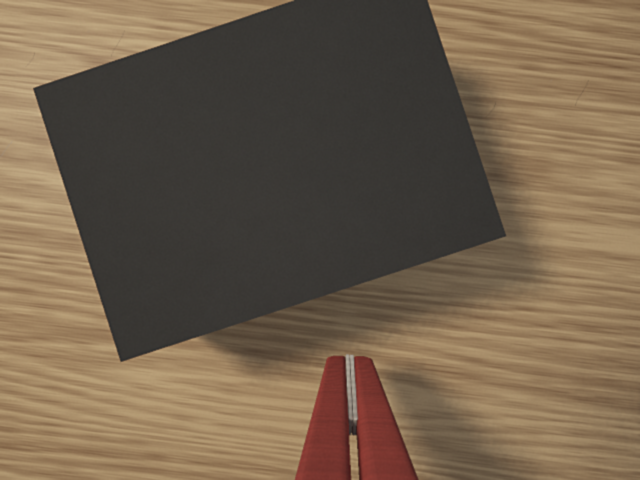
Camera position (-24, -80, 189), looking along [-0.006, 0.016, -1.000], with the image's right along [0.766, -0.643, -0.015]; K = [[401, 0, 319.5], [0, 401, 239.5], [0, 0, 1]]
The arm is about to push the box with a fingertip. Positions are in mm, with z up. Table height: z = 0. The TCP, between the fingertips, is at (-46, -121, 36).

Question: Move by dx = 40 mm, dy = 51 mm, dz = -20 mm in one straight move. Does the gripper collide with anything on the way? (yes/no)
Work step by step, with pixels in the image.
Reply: Path of the gripper's tip: (349, 362) to (340, 197)
Height above the table: 36 mm to 16 mm
After 27 mm, a finger hits the box at (327, 286).
Answer: yes
